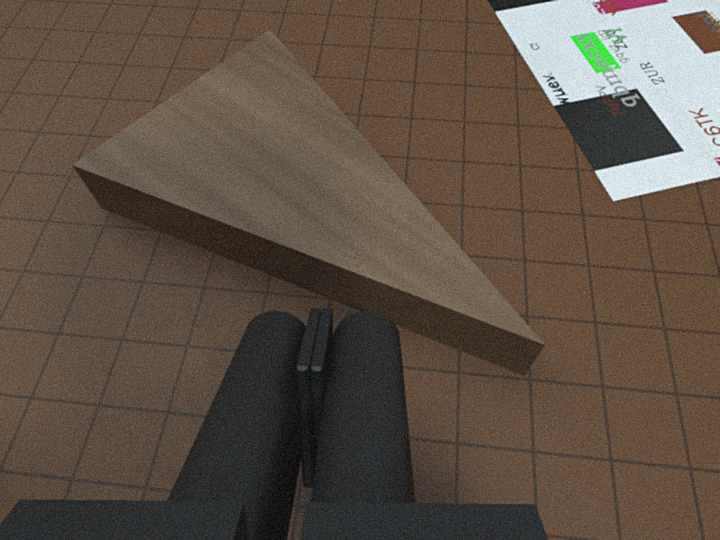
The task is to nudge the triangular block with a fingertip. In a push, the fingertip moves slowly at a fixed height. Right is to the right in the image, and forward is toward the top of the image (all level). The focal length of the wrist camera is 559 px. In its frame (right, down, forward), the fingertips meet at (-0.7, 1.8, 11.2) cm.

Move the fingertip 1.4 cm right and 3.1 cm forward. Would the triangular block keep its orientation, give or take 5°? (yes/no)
no
